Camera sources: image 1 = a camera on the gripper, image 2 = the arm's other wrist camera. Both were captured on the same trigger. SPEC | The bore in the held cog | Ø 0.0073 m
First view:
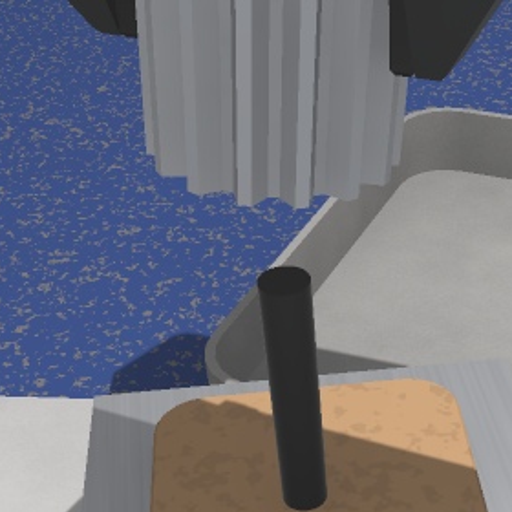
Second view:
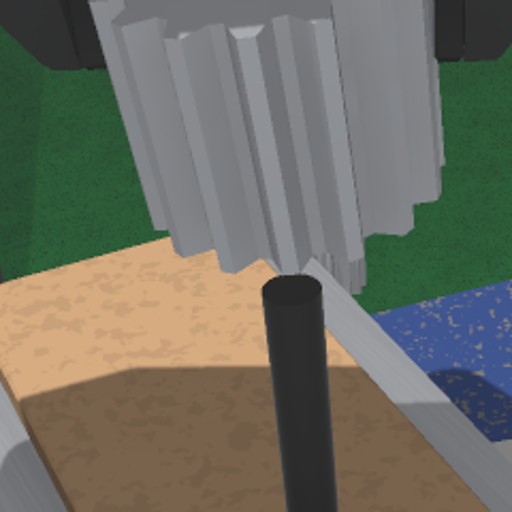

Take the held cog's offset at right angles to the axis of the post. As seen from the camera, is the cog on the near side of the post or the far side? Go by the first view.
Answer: far

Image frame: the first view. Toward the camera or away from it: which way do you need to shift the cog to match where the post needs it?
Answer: Toward

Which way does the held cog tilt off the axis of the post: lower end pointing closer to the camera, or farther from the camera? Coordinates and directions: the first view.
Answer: Closer

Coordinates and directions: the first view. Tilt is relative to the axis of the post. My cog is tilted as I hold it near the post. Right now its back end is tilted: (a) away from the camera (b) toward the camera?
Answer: a
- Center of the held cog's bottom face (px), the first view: (274, 151)
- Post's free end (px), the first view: (283, 280)
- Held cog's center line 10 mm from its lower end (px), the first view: (275, 36)
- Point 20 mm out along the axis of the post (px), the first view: (263, 73)
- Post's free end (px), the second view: (291, 289)
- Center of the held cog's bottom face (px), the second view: (296, 185)
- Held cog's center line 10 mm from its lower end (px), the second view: (274, 59)
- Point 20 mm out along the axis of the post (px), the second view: (269, 52)
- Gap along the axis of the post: 11 mm
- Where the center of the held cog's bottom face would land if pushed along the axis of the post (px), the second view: (307, 311)
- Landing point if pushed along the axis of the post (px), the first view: (284, 258)

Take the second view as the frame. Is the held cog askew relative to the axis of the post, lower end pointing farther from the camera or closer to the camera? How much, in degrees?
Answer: Farther, 5 deg

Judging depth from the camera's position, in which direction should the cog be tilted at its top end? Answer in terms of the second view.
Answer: Away from the camera's position

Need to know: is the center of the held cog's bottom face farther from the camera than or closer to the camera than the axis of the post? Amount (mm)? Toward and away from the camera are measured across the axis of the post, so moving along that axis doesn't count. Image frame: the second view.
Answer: Closer, 4 mm

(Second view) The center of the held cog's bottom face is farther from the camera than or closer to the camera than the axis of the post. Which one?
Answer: Closer
